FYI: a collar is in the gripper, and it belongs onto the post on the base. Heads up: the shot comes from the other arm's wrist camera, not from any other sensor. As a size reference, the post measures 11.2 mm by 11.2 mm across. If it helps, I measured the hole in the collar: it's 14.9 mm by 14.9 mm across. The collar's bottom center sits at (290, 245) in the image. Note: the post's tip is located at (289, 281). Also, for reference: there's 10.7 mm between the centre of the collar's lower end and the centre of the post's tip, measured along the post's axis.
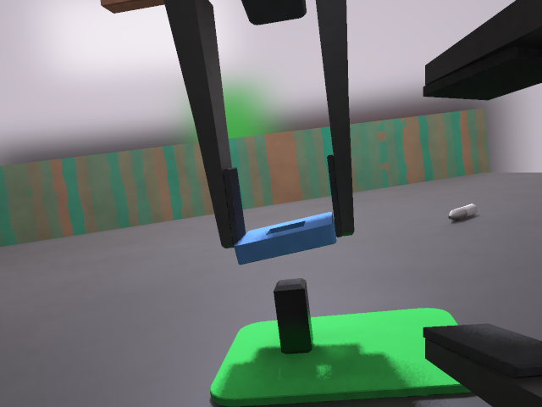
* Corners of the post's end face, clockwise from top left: (279, 280), (301, 278), (300, 283), (277, 285)
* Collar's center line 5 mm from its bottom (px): (287, 233)
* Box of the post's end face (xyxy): [277, 278, 301, 285]
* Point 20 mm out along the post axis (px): (282, 228)
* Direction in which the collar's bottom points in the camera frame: [0.24, 0.97, 0.09]
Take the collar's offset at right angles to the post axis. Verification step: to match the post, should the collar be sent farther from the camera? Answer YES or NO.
NO
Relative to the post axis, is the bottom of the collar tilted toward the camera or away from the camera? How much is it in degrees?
Toward, 1 degree
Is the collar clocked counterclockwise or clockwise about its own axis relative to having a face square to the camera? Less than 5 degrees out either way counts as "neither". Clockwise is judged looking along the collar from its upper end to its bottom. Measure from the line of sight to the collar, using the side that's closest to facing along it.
Clockwise
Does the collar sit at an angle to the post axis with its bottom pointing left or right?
Right
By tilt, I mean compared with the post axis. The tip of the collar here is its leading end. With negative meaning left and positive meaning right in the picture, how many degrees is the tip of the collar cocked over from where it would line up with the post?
7°
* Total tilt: 7 degrees
